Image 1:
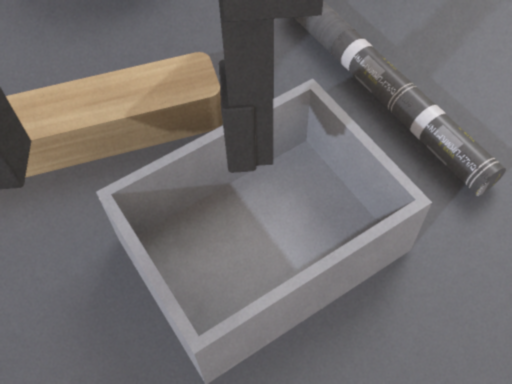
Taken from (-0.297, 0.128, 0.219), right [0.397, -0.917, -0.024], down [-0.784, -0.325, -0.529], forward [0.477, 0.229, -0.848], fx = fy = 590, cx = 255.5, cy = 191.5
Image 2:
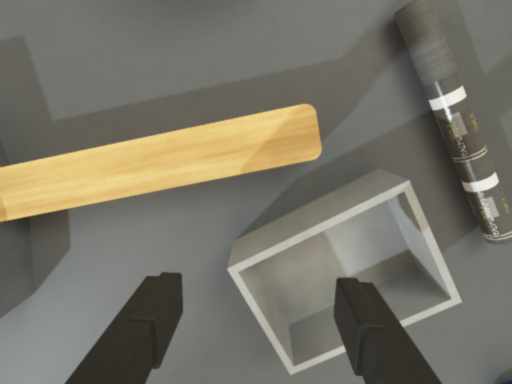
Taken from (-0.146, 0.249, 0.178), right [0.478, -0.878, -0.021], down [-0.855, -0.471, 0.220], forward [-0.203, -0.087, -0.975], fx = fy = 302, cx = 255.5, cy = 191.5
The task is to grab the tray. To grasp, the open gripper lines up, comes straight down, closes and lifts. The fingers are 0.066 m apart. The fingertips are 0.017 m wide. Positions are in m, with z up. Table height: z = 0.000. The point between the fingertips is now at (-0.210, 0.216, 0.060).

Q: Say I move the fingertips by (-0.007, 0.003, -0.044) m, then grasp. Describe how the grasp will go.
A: It's held firmly, and lifts cleanly.
